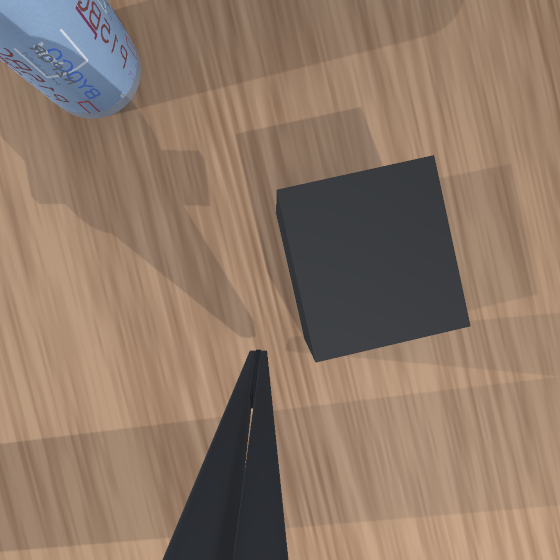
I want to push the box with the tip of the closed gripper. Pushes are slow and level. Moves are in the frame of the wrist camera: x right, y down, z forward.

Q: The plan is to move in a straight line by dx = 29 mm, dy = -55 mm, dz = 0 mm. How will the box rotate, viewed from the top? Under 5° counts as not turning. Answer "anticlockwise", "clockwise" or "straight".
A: clockwise

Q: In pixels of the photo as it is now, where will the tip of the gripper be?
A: (304, 268)

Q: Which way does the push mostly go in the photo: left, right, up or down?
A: up

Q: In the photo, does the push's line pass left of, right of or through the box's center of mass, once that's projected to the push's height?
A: Left of it
